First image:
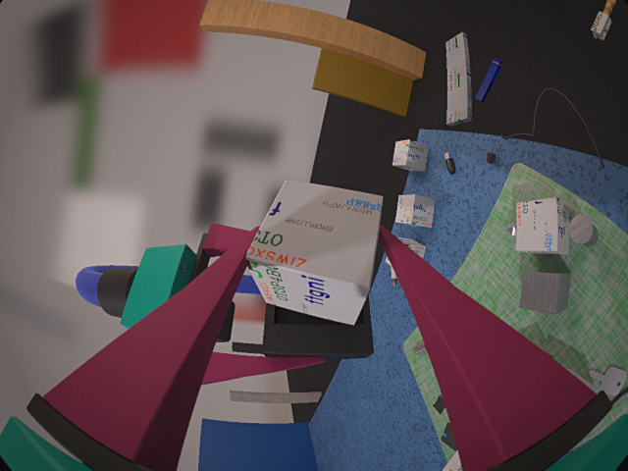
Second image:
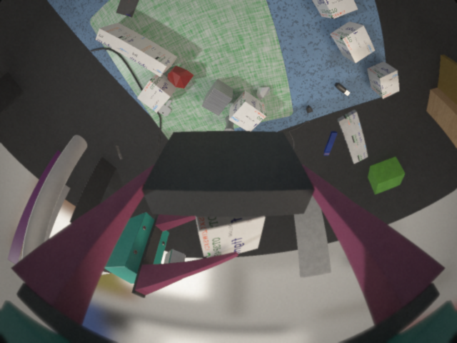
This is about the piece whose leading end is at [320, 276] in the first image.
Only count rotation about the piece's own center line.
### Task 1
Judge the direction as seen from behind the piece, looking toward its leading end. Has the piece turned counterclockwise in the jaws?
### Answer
No

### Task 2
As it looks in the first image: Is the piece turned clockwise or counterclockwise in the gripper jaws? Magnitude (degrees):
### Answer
Clockwise, 15°

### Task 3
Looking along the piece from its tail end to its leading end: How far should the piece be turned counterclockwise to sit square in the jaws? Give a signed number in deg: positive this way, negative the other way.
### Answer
+15
